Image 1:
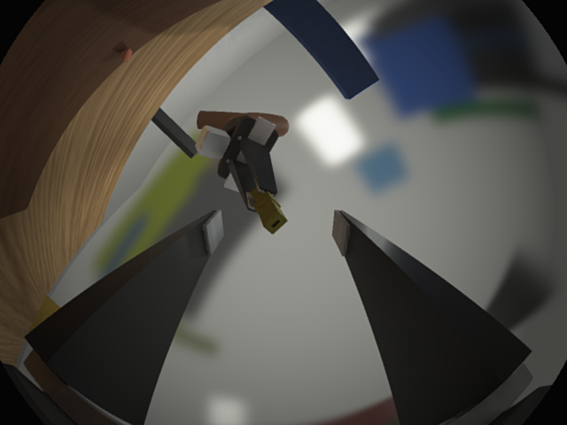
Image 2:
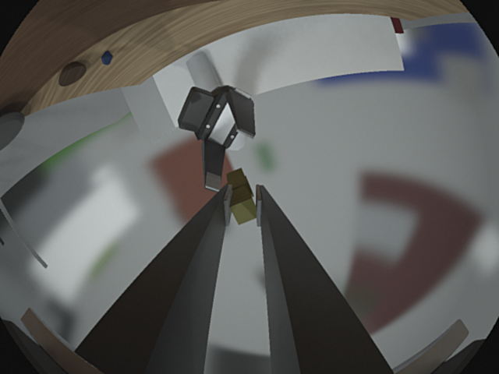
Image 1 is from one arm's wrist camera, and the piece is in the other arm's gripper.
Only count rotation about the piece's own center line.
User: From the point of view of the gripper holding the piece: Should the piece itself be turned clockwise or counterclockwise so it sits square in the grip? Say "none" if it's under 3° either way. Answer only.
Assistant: Clockwise
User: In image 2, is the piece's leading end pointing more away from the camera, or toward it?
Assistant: Away
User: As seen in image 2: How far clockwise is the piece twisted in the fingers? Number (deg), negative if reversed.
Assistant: -20
